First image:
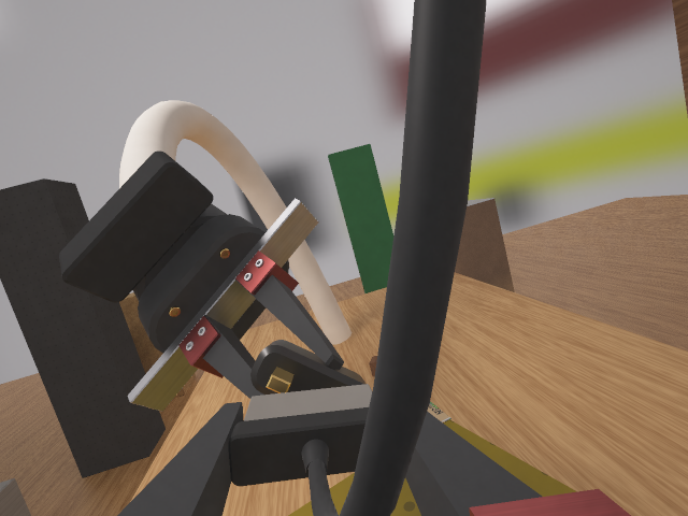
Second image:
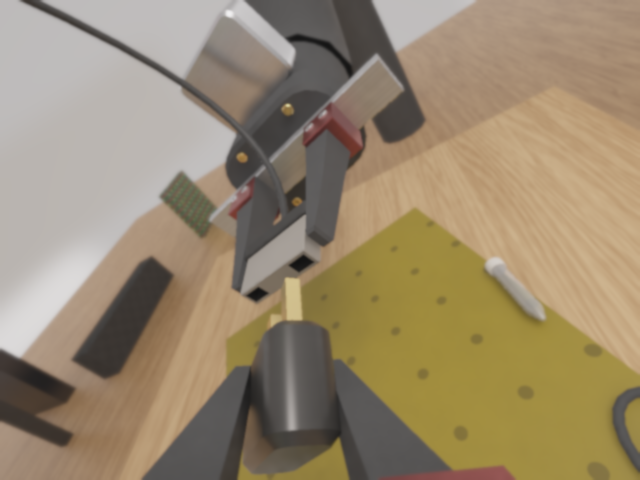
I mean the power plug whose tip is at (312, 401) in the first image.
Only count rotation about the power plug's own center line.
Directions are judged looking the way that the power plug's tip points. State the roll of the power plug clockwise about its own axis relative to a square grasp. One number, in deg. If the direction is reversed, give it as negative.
13.7
